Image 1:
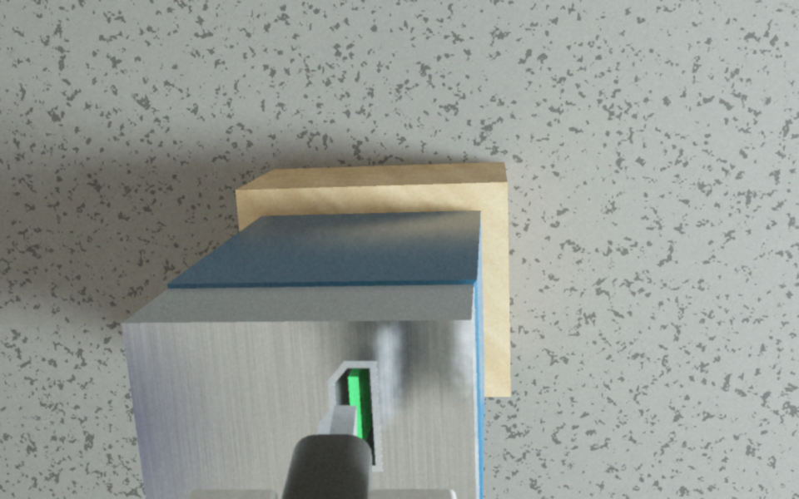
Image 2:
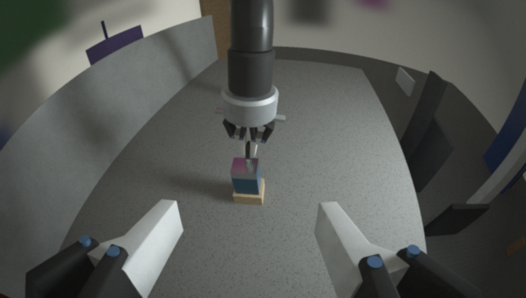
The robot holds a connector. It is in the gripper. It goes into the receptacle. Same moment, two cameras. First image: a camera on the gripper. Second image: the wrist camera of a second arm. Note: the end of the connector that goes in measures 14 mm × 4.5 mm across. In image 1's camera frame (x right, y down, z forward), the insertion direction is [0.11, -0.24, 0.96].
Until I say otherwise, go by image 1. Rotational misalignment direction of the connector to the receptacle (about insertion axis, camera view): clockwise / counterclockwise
clockwise
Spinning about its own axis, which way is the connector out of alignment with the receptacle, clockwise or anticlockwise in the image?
It's out clockwise.
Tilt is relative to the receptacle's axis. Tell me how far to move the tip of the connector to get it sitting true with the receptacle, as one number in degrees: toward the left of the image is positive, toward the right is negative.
-6°
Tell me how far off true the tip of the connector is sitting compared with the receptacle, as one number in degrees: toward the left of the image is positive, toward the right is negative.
6°
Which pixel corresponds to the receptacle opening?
(354, 417)
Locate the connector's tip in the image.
(339, 456)
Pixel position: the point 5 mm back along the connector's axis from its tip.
(336, 477)
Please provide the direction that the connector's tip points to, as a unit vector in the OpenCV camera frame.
[-0.01, -0.25, 0.97]
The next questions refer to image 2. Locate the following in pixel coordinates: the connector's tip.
(248, 159)
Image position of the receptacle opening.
(249, 163)
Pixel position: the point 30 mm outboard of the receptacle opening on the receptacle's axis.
(247, 152)
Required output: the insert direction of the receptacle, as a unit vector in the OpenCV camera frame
[0.05, 0.71, 0.70]
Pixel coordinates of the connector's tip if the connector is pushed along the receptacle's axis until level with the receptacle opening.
(248, 163)
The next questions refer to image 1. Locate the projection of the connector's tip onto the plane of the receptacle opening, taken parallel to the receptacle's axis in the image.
(353, 416)
